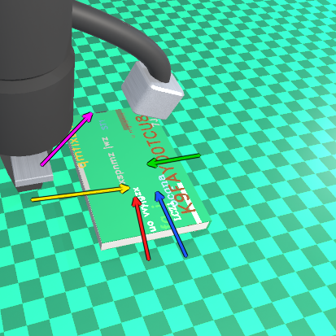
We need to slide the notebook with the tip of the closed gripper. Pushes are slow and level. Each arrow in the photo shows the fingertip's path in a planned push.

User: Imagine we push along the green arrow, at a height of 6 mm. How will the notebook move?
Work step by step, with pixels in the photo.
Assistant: The push goes from [198, 155] to [148, 163].
In the photo, it goes mostly left.
The center of mass is at [128, 167].
The push's line passes through the center of mass.
Pushing left, through the center of mass, slides it with almost no turn.
Answer: It slides along with almost no turn.
